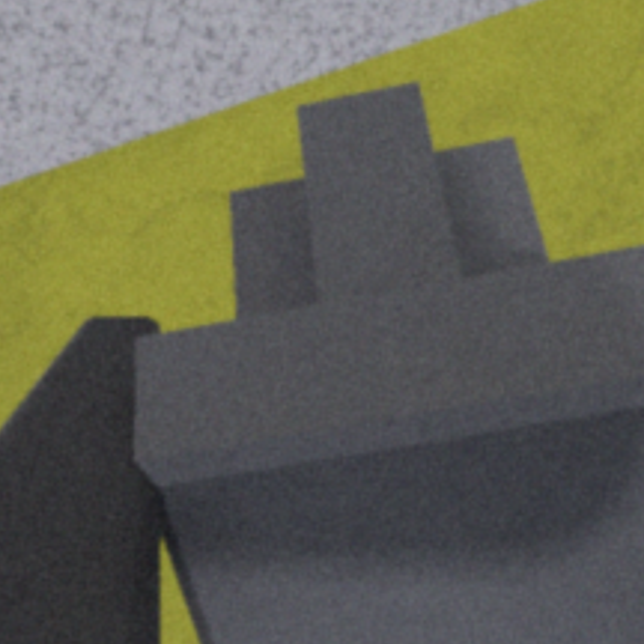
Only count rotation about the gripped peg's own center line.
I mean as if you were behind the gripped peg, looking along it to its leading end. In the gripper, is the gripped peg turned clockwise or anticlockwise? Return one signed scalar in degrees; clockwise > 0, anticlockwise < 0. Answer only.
-14

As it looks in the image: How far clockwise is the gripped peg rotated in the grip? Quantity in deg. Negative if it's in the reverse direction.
-14

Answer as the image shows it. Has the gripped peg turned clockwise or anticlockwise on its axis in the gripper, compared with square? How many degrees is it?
14 degrees anticlockwise
